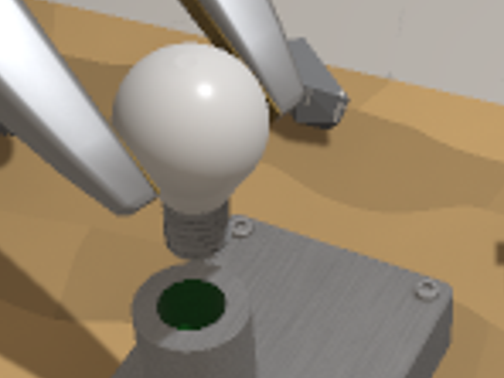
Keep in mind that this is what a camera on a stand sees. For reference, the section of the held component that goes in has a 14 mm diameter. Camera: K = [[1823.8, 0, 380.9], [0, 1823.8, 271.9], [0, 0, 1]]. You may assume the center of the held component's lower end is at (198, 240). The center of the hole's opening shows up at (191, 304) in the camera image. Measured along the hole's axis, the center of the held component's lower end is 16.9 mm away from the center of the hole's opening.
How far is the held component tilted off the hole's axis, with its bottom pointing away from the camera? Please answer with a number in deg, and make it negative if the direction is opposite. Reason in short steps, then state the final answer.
If it were straight, the held component would be seen about 44° from end-on
It's seen about 46° from end-on
Its rear end leans 46 - 44 = 2° away from the camera, so its bottom points towards the camera
So: -2
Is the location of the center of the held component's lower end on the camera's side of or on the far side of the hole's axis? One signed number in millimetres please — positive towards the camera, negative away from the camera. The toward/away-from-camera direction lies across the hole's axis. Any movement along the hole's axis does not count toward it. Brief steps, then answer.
Bottom at (198, 240), hole at (191, 304)
Gap along the axis ≈ 16.9 mm
Pushed straight in, it lands at (203, 295)
Its miss has a component of 7.8 px away from the camera
Scale that way ≈ 3.47 px/mm
Offset = 7.8 / 3.47 = 2.2 mm
So: -2.2
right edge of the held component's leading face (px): (230, 237)
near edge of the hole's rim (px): (194, 330)
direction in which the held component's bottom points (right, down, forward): [-0.03, 0.70, 0.71]
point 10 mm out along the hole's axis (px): (187, 272)
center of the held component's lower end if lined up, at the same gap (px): (185, 249)
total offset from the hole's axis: 3.6 mm
